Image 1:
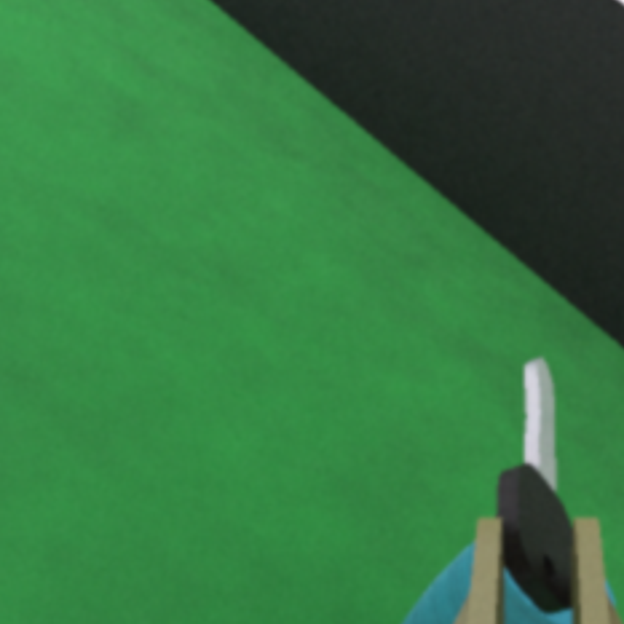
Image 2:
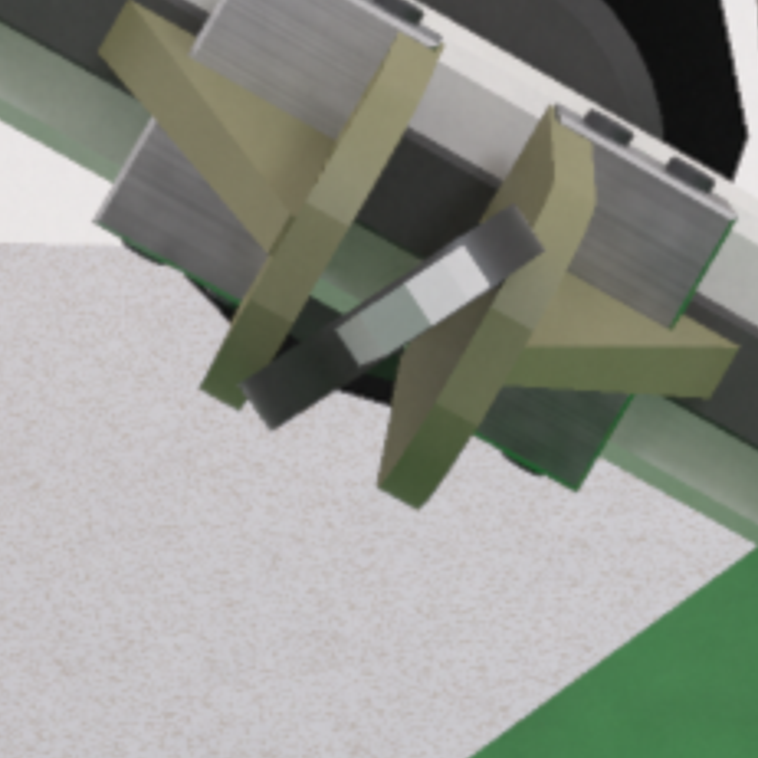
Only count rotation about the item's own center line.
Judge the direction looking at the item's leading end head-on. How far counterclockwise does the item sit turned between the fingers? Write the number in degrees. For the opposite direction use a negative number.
-27
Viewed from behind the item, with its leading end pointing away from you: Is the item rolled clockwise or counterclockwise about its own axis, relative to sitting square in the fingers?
counterclockwise
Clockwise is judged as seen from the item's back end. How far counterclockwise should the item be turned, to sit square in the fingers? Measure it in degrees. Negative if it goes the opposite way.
-27
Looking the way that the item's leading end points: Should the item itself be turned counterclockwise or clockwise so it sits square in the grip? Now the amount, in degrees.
27° clockwise
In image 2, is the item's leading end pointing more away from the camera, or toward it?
toward
